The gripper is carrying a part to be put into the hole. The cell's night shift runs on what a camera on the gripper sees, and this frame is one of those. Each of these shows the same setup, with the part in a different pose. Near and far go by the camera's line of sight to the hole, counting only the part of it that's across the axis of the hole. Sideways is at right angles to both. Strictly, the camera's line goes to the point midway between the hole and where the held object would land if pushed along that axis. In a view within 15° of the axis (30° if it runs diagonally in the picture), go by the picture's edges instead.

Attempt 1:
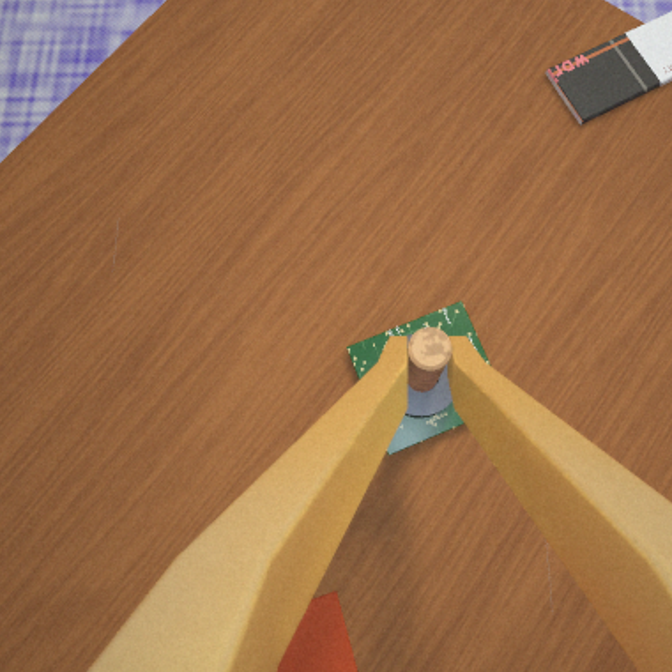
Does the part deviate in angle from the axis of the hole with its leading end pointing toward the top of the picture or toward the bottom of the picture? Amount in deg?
0°
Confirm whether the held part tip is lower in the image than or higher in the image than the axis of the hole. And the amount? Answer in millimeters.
lower, 1.0 mm
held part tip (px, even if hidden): (421, 376)
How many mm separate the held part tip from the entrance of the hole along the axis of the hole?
Hard to tell from nearly end-on: probably 0 to 11 mm. A side view would settle it.

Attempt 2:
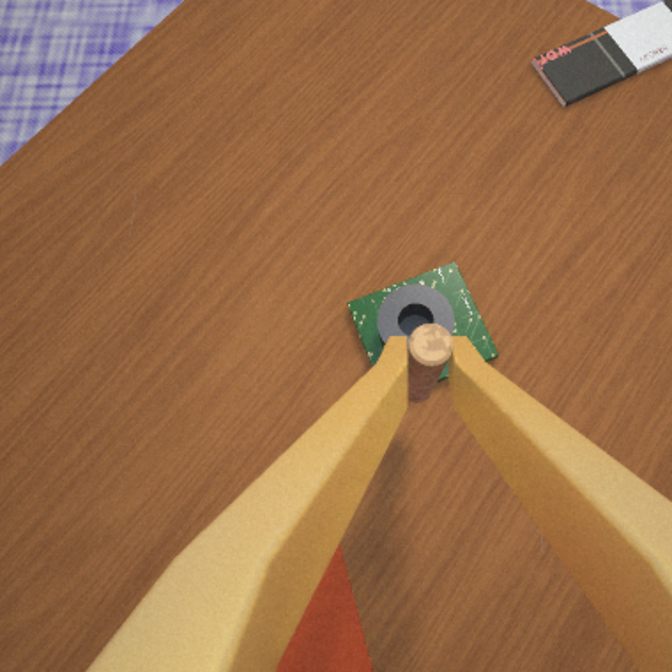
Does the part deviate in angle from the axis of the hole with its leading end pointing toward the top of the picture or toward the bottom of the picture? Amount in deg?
down, 2°
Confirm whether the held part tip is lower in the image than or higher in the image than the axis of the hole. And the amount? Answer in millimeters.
lower, 23.9 mm
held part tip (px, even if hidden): (416, 387)
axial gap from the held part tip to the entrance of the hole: 6.5 mm

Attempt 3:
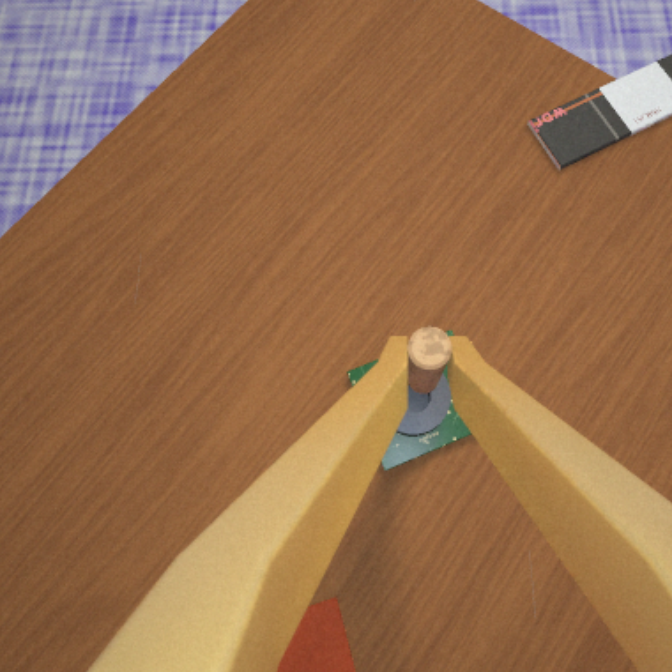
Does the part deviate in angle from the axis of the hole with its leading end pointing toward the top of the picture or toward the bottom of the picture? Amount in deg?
up, 2°
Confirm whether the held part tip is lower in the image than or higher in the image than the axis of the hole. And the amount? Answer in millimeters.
higher, 2.8 mm
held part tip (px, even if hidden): (423, 378)
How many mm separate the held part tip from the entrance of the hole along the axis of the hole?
Hard to tell from nearly end-on: probably 13 to 32 mm. A side view would settle it.

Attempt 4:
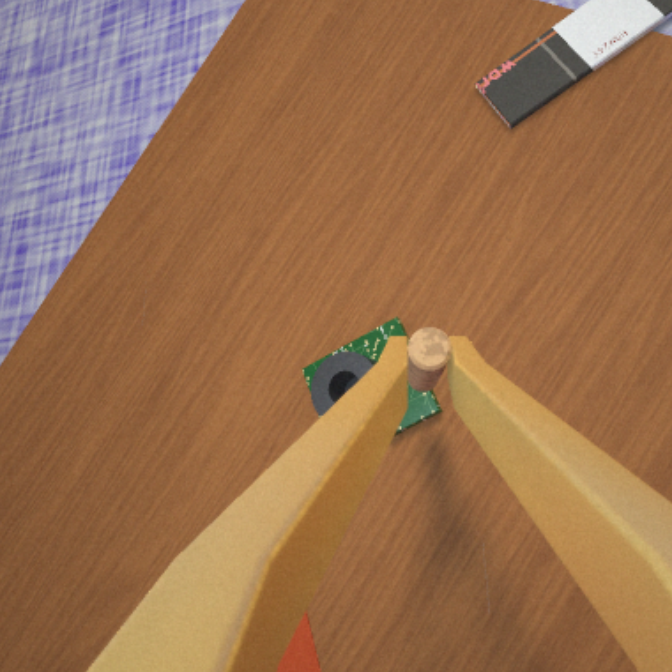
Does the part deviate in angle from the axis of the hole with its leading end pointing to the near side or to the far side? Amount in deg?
far side, 18°
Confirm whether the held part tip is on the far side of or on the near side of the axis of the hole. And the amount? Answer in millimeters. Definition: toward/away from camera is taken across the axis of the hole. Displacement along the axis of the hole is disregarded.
near side, 29.6 mm
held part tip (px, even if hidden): (422, 376)
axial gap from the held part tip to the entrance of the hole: 10.8 mm

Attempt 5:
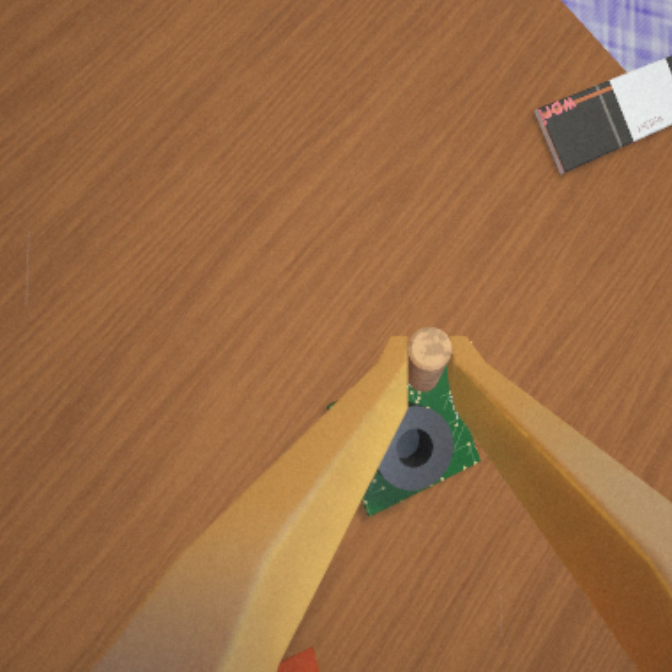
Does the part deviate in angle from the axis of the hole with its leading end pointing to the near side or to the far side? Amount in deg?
far side, 20°
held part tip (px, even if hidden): (422, 376)
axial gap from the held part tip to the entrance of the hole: 1.6 mm

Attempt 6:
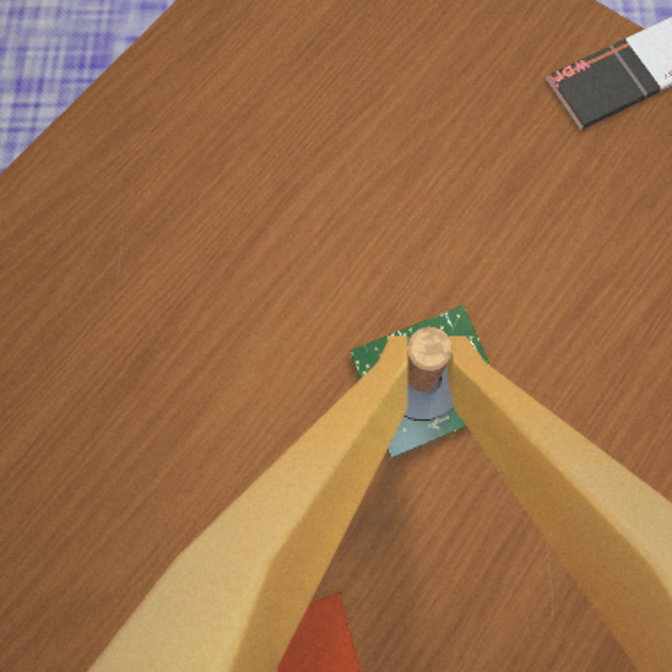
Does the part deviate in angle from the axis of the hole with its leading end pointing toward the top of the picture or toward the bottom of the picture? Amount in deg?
0°
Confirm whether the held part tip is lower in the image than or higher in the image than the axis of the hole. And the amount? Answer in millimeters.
0.0 mm
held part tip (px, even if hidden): (422, 376)
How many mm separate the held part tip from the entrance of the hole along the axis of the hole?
Hard to tell from nearly end-on: probably 0 to 13 mm. A side view would settle it.
